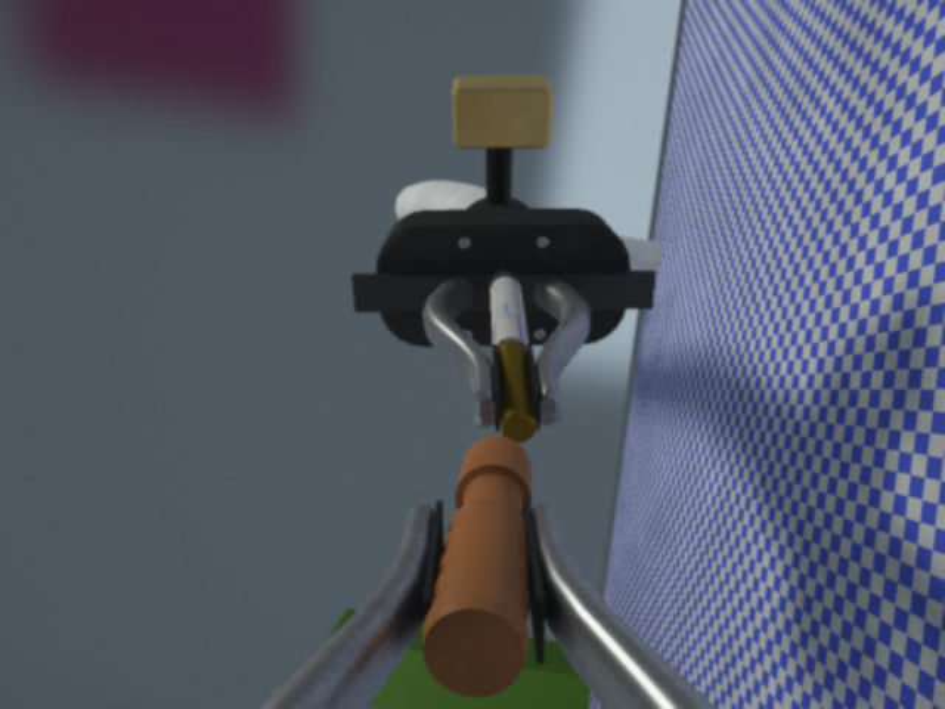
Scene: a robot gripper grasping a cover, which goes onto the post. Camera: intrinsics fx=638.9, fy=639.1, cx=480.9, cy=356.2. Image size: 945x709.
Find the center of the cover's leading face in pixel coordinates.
(497, 467)
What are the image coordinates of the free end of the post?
(518, 429)
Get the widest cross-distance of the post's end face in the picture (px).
32
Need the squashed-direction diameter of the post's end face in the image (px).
25
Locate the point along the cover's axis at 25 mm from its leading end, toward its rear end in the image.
(491, 511)
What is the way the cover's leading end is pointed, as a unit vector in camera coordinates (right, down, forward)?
[0.07, -0.22, 0.97]
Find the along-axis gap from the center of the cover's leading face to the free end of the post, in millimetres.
13.3
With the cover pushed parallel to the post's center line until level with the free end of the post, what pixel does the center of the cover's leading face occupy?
(495, 437)
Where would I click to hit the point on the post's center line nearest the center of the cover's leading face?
(521, 460)
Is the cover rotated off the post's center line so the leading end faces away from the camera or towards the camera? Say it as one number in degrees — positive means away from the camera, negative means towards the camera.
17
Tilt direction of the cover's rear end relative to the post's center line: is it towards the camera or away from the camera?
Towards
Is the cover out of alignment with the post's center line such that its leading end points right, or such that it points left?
Right
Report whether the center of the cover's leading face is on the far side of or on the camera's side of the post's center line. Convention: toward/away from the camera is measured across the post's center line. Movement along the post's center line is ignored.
Far side
